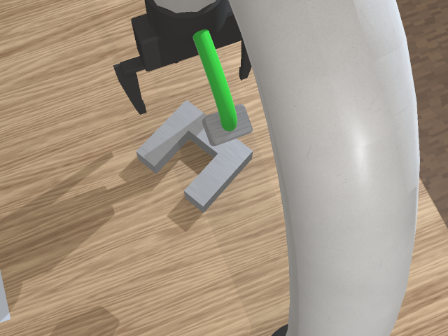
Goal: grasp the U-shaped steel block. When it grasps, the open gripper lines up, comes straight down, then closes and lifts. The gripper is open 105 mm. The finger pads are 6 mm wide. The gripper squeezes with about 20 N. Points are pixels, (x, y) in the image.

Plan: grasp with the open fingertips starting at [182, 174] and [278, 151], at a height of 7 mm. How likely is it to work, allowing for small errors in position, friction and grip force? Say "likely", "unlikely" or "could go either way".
likely
